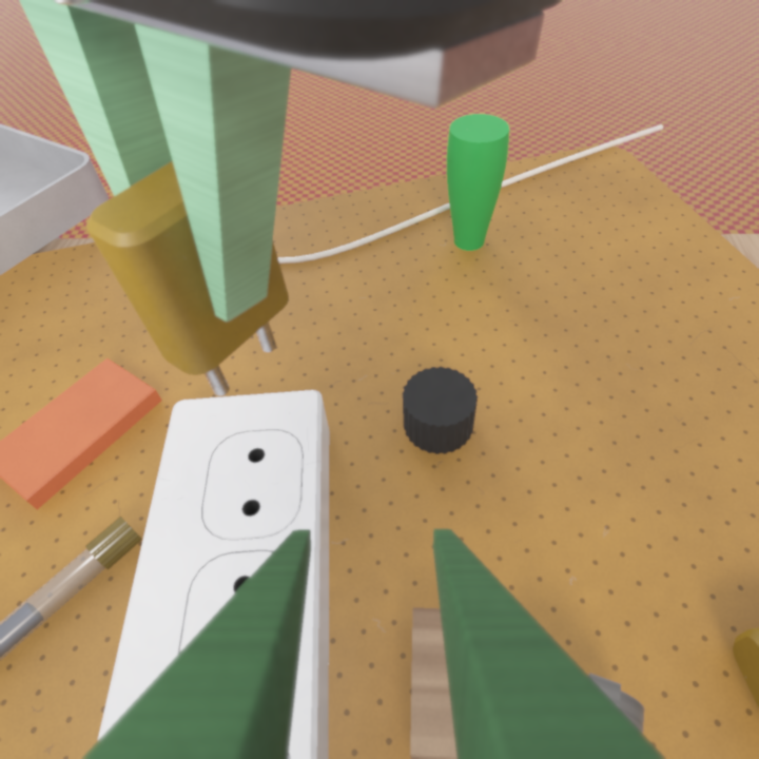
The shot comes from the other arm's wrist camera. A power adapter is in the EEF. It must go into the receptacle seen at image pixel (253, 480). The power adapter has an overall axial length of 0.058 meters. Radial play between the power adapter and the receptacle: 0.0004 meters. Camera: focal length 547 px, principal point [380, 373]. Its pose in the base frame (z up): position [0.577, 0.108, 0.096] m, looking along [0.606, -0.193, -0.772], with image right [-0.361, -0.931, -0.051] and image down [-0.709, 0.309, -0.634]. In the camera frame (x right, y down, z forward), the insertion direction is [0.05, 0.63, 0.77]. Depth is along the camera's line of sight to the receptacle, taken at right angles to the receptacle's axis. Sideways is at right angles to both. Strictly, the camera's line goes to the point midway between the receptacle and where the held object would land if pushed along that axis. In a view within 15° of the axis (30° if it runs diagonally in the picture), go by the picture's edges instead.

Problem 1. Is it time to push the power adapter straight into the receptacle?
Not yet. Roll the power adapter 40° counterclockwise, as seen from its top. Shift the power adapter 10.9 mm left and 11.0 mm to the near side. Then push it straight in.

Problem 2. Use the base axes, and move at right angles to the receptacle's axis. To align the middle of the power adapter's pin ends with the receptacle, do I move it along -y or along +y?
+y

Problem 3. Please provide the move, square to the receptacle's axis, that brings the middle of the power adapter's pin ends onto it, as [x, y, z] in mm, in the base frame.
[-12.0, 9.8, 0.0]

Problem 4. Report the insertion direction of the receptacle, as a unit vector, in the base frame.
[0.00, 0.00, -1.00]

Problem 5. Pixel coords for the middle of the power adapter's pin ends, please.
[246, 368]

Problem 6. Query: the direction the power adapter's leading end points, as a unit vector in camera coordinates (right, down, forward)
[0.08, 0.63, 0.77]

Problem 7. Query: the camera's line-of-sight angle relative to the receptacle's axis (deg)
32

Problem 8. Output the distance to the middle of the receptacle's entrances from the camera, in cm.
18.5 cm

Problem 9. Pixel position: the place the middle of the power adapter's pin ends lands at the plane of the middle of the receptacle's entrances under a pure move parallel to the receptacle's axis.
[274, 441]

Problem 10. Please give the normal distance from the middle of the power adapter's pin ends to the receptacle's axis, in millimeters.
15.5
